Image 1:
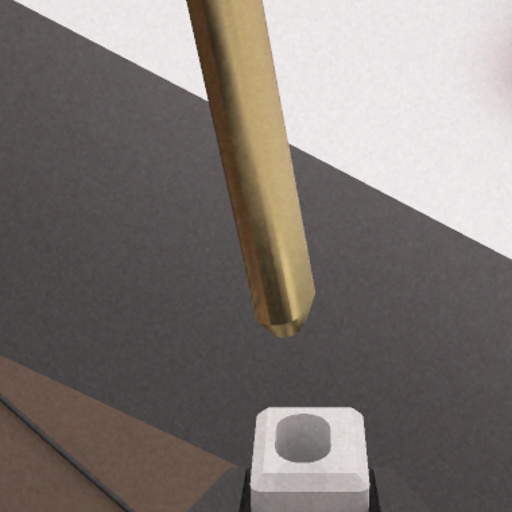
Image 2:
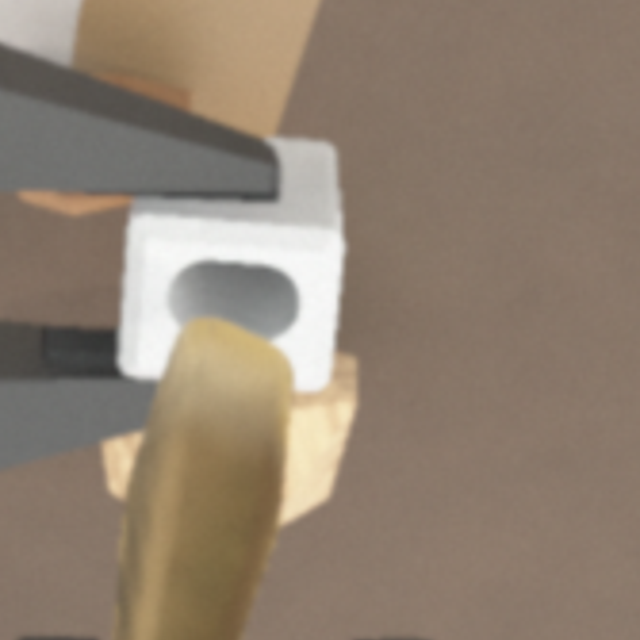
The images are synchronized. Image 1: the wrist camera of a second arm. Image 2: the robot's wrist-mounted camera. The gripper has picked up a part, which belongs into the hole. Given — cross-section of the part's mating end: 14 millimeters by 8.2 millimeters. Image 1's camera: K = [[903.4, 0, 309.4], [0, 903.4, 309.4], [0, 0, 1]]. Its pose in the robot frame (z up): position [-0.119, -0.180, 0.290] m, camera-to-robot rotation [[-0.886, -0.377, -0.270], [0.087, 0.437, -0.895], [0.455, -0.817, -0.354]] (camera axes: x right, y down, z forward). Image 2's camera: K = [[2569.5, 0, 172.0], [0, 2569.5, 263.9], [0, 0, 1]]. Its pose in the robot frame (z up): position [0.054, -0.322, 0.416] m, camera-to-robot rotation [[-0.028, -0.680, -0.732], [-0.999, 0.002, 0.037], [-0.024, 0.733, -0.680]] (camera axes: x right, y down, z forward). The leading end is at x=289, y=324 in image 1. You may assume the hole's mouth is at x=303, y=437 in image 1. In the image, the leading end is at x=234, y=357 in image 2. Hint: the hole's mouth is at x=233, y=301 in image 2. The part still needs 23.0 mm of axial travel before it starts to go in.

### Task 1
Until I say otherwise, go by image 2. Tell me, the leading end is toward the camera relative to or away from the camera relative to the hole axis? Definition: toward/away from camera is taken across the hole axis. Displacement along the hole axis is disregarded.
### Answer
toward

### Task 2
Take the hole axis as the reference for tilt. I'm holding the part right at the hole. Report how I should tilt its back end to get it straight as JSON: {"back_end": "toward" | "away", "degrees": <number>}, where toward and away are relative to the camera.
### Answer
{"back_end": "away", "degrees": 9}

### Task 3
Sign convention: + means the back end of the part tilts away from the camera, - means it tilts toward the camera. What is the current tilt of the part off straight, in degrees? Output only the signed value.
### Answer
-9

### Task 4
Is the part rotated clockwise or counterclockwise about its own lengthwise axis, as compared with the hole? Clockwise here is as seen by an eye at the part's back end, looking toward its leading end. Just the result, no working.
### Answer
clockwise

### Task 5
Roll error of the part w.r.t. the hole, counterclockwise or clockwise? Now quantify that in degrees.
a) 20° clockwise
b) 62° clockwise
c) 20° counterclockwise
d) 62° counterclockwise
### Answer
a
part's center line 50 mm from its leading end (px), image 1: x=230, y=28
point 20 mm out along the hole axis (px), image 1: x=302, y=340
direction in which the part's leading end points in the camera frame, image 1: [0.16, 0.87, 0.47]
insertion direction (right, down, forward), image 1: [0.00, 0.90, 0.44]
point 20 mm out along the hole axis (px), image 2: x=231, y=365
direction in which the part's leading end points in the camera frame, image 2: [0.07, -0.18, 0.98]
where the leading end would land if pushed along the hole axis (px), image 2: x=236, y=284
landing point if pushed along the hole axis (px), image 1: x=291, y=436

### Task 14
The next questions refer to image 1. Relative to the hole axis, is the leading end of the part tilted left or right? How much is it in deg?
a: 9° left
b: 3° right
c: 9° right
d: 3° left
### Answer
c

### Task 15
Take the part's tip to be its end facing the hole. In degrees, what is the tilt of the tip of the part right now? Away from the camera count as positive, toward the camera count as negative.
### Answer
+3°

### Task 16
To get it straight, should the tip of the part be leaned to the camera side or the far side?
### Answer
Lean it 3° to the camera side.
